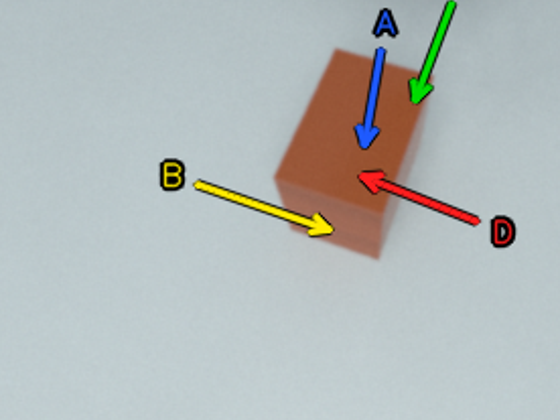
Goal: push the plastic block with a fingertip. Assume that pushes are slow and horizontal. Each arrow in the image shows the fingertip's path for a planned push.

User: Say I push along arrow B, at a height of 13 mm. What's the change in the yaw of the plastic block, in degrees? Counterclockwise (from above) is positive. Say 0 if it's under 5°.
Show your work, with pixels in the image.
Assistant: The push goes from (197, 184) to (328, 229).
In the image, it goes mostly right.
The center of mass is at (357, 157). Projected to the push's height, it's at (358, 171).
The push's line passes below the center of mass.
Pushing right, below the center of mass, turns it counterclockwise.
Answer: 41
